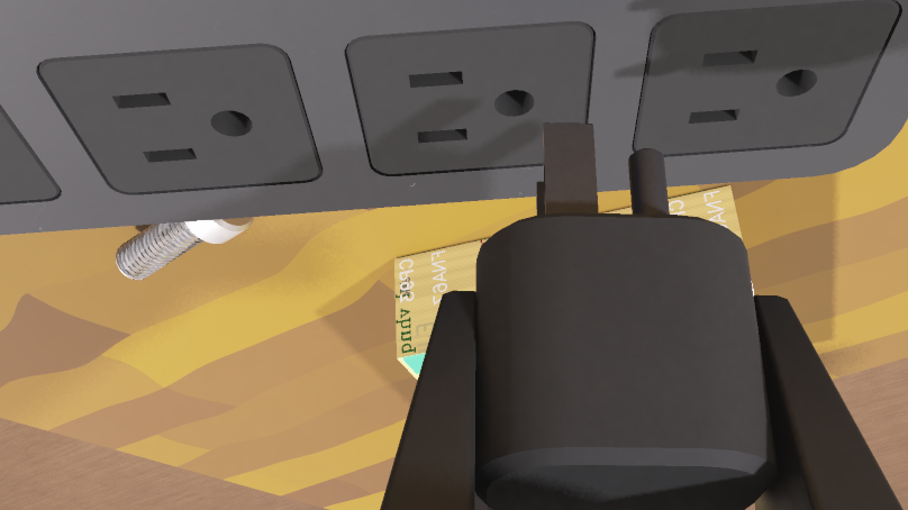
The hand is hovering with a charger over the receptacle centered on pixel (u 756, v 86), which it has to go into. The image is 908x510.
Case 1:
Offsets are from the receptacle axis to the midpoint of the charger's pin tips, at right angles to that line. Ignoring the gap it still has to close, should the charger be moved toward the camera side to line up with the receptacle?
No
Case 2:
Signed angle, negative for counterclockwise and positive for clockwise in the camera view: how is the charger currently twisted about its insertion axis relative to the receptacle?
3.2°
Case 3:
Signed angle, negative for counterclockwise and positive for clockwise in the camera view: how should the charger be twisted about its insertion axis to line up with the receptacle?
-3.2°
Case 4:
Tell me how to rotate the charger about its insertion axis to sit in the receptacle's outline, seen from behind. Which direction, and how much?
Counterclockwise, 3.2 degrees
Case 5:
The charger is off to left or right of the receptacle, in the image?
Left
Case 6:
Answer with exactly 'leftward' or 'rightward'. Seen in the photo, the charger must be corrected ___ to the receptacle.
rightward
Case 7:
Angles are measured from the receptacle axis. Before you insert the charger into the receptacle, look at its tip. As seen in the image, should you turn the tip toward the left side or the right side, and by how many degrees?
The left side, 3.8 degrees
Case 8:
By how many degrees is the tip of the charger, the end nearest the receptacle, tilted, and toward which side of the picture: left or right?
3.8° to the right
